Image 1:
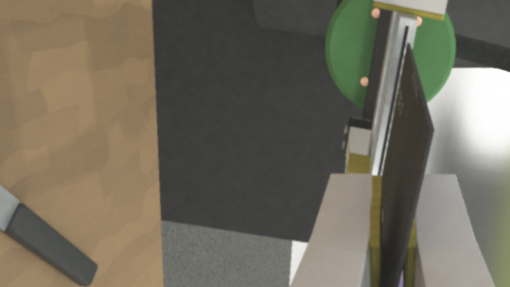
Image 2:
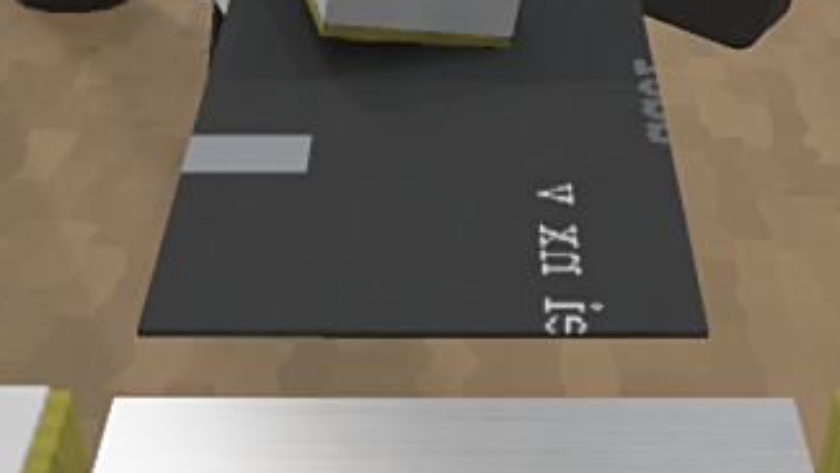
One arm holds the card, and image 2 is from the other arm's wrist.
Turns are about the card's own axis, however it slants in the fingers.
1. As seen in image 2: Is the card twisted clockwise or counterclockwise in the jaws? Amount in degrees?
10° counterclockwise
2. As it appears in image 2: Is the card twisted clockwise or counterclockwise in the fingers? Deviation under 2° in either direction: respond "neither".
counterclockwise
